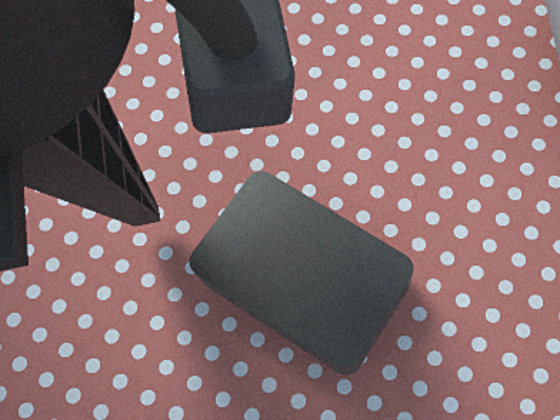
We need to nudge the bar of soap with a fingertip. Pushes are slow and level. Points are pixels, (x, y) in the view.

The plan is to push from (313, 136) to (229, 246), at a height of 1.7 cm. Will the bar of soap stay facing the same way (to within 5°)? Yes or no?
No

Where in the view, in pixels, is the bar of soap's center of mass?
(303, 271)
